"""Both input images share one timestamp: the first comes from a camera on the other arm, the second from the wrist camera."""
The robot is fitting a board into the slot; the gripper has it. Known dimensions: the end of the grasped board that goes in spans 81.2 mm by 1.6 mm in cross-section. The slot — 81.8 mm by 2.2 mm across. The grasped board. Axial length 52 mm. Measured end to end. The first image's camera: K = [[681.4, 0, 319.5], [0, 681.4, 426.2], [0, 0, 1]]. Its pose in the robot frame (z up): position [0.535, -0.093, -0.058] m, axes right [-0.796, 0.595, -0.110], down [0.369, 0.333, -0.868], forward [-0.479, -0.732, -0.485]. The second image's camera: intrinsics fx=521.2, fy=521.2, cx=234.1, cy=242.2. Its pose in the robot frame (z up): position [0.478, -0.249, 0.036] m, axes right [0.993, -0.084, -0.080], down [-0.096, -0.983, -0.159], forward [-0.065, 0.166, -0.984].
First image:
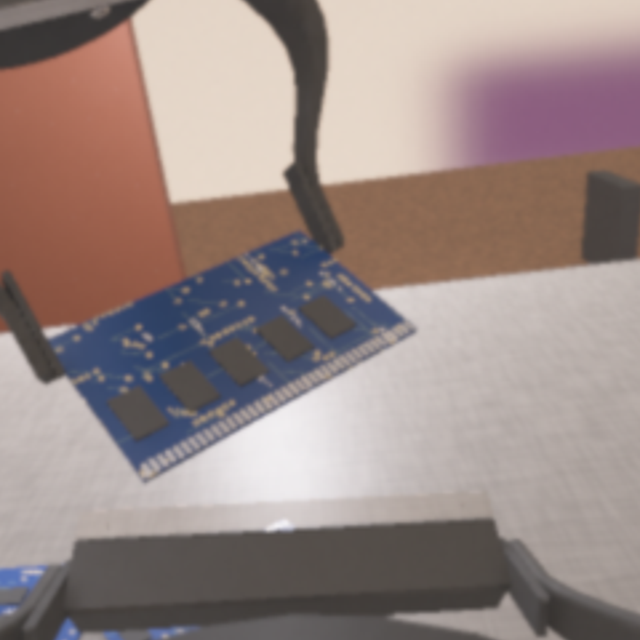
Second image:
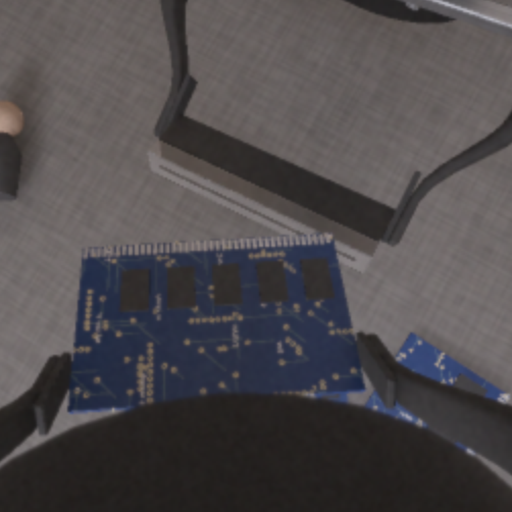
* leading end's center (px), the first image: (294, 399)
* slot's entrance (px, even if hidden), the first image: (287, 512)
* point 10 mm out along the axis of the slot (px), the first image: (285, 476)
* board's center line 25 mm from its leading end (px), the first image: (236, 339)
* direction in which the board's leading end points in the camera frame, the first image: [0.61, 0.64, -0.47]
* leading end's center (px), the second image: (209, 241)
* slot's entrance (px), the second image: (251, 210)
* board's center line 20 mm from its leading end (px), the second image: (212, 295)
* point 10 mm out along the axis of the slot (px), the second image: (238, 230)
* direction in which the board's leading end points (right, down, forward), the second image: [-0.08, -0.84, 0.54]
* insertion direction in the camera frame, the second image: [0.50, -0.73, 0.48]
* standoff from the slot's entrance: 25.1 mm
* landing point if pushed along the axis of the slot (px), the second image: (246, 189)
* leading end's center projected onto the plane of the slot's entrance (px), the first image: (299, 486)

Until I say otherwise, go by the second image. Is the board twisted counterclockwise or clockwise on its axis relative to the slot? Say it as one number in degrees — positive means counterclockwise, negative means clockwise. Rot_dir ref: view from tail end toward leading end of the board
+2

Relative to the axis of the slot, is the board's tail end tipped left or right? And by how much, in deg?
32° right

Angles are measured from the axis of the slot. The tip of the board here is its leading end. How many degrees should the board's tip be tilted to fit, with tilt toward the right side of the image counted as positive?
32°

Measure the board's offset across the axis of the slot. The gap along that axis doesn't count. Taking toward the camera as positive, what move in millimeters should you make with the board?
-9.4 mm

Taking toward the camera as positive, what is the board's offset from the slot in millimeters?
9.4 mm

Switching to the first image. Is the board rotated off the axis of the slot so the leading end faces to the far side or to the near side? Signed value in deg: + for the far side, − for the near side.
+1
